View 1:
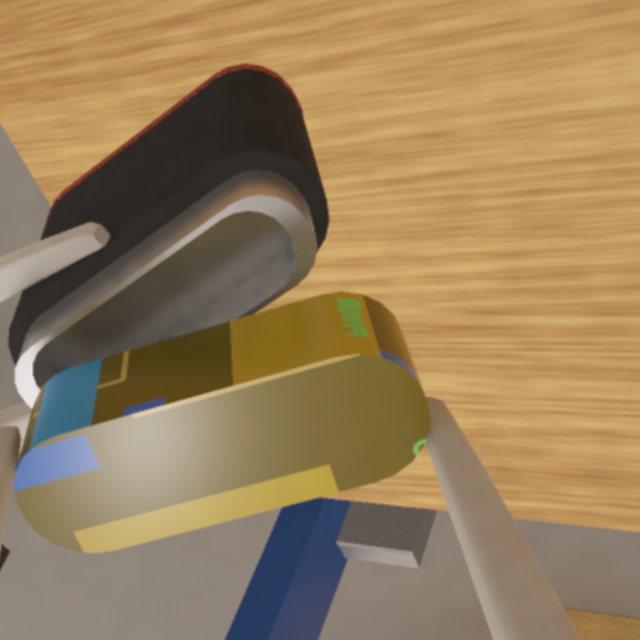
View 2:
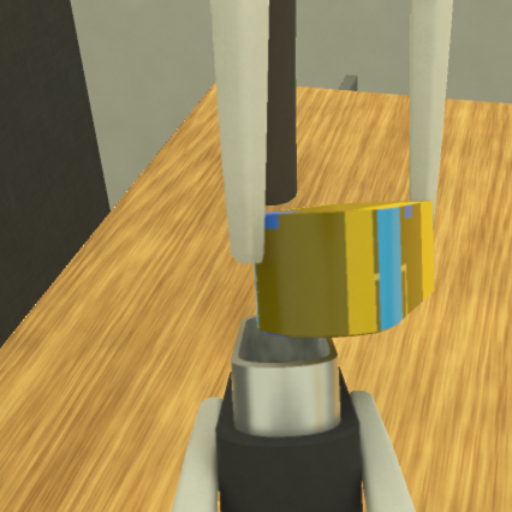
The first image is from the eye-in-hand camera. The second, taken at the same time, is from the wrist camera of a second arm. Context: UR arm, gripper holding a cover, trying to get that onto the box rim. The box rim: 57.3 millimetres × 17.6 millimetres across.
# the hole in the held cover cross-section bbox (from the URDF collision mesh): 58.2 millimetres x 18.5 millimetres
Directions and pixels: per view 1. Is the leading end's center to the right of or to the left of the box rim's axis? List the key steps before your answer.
Leading end at [216, 388], box rim at [160, 317]
Gap along the axis ≈ 4.5 mm
Pushed straight on, it lands at [216, 373]
Its miss has a component of 56.8 px to the right
Scale that way ≈ 6.05 px/mm
Offset = 56.8 / 6.05 = 9.4 mm
Answer: right
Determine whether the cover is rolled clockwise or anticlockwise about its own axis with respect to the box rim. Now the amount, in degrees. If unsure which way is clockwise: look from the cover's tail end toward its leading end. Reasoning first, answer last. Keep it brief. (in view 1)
Across its leading end, its midline runs from [40, 438] to [402, 336]
Matched to the box rim, that would run from [73, 481] to [376, 284]
So it's rolled about 19° clockwise
Answer: clockwise, 19°
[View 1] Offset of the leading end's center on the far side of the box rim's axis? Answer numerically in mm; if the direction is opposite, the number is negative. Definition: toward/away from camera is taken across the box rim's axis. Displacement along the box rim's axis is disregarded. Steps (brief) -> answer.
View 1: leading end at [216, 388], box rim at [160, 317]
View 2: leading end at [356, 307], box rim at [283, 334]
Let g be the gap along the axis, d the offset away from view 1's camera, and s the offset to the right in view 1
s ≈ 9.4 mm
In view 1 it looks 10.9 mm out along the axis: 0.49 g + 0.87 d - 0.05 s = 10.9
In view 2 it looks 4.5 mm out along the axis: 0.98 g - 0.11 d + 0.14 s = 4.5
Solving: g = 4.4 mm, d = 10.6 mm
Answer: 10.6
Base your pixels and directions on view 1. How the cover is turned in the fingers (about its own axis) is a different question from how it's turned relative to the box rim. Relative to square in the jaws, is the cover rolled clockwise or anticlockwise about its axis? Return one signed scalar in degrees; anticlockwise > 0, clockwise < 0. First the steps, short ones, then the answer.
Across its leading end, its midline runs from [40, 438] to [402, 336]
Square in the fingers, that would run from [27, 398] to [407, 378]
So it's rolled about 15° anticlockwise
Answer: 15
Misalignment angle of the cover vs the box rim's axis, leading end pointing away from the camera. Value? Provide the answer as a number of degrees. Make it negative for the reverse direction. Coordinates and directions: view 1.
0
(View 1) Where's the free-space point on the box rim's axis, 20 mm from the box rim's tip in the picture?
[155, 384]
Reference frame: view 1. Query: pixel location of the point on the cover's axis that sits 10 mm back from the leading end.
[217, 424]
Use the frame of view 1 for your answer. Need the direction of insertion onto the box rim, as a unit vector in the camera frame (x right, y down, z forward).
[0.00, -0.49, 0.87]
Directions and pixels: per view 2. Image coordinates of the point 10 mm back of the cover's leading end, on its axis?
[354, 254]
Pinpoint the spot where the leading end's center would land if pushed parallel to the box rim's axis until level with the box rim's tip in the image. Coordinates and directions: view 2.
[357, 330]
